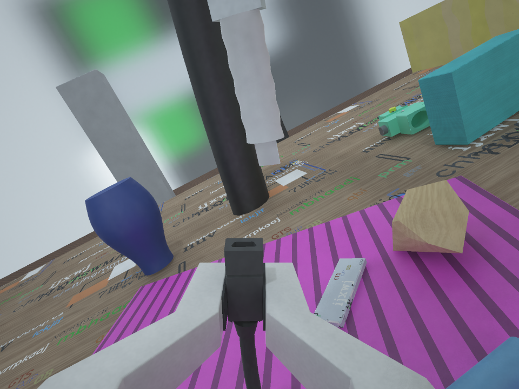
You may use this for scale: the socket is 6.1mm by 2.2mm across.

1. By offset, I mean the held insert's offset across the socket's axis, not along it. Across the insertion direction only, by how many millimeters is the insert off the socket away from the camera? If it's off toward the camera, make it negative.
+7 mm
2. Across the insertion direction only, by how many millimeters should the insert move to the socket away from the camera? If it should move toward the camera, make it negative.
-7 mm
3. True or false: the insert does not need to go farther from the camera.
True
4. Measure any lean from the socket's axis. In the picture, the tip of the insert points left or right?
right
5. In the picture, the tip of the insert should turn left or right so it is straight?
left
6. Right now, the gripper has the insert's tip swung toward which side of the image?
Right
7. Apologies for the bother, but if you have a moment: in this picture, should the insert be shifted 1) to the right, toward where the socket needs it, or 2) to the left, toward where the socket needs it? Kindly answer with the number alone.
2
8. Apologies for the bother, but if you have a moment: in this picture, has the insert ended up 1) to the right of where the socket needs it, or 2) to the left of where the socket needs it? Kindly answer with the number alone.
1
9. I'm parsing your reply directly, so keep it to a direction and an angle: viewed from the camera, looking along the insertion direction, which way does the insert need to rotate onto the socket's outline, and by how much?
counterclockwise 17°
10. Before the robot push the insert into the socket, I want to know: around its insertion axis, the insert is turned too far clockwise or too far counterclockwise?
Too far clockwise
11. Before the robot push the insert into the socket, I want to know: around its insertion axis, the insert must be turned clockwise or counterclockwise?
Counterclockwise
